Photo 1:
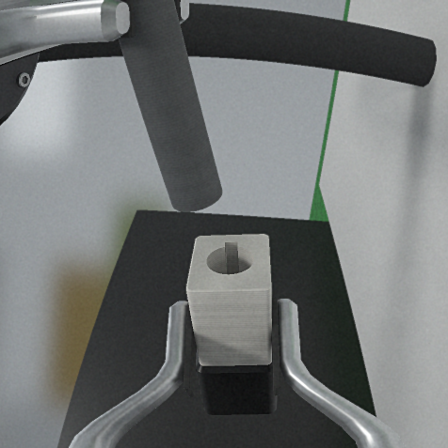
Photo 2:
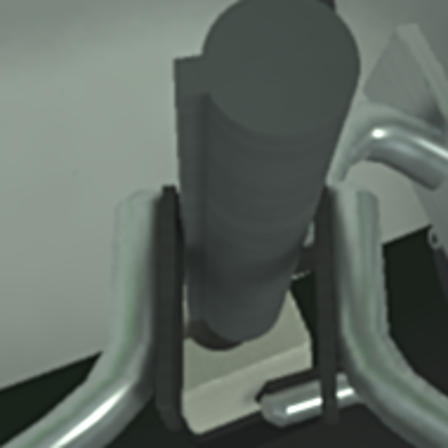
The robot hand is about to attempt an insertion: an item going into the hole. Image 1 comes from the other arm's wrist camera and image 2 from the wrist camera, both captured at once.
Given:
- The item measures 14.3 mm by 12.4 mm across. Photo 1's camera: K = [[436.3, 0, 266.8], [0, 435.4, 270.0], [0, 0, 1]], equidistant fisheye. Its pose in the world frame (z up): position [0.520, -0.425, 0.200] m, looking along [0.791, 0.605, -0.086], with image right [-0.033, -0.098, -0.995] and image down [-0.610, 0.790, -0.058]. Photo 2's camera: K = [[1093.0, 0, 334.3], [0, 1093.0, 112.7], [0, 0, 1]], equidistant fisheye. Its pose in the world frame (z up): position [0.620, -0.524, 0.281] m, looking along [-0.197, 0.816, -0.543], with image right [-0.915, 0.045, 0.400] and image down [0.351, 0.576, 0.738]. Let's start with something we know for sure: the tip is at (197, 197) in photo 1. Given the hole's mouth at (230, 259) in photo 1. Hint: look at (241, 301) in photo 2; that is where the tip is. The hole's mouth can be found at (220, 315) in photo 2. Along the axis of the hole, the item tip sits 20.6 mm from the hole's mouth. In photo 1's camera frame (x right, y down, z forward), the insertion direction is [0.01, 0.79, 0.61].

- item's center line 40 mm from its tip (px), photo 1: (148, 30)
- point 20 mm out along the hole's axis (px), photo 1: (225, 192)
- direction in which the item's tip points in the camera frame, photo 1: [0.17, 0.74, 0.65]
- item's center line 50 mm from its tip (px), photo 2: (257, 199)
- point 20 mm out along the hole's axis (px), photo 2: (207, 273)
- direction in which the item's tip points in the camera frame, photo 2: [-0.12, 0.38, 0.92]
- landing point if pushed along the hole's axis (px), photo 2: (250, 342)
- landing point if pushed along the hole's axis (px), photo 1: (205, 267)
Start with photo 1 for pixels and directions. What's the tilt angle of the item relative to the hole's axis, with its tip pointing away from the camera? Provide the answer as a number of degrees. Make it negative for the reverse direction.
2
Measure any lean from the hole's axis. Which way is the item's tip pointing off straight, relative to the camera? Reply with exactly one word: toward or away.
away
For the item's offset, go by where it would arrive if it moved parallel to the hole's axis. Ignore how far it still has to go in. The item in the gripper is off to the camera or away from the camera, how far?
To the camera, 2 mm.
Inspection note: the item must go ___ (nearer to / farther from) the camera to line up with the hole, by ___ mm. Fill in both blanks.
Farther from, 2 mm
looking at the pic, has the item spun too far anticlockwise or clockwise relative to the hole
clockwise
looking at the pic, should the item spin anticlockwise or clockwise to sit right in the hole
anticlockwise
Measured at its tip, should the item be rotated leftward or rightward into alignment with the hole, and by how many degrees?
Leftward, 9°
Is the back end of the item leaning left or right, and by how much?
Left, 9°
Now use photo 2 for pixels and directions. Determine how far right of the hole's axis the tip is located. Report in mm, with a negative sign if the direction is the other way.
4
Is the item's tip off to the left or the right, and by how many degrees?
The left, 5°
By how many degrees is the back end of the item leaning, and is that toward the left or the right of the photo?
5°, toward the right.
